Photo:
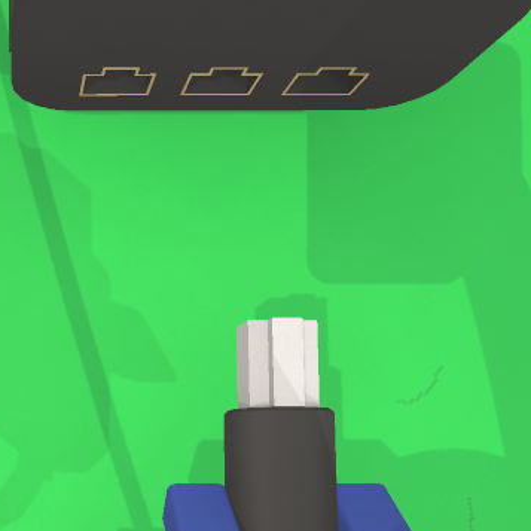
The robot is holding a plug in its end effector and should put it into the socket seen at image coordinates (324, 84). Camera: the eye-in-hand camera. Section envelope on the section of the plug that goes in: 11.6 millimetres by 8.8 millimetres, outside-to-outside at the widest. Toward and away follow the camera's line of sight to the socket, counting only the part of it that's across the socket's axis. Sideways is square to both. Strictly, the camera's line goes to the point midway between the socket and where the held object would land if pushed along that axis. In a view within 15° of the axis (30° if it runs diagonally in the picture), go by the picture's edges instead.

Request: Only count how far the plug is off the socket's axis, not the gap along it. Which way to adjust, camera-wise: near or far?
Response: Far.
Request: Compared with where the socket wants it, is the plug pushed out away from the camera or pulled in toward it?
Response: Pulled in
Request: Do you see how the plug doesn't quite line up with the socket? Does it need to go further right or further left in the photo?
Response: It needs to go further right.
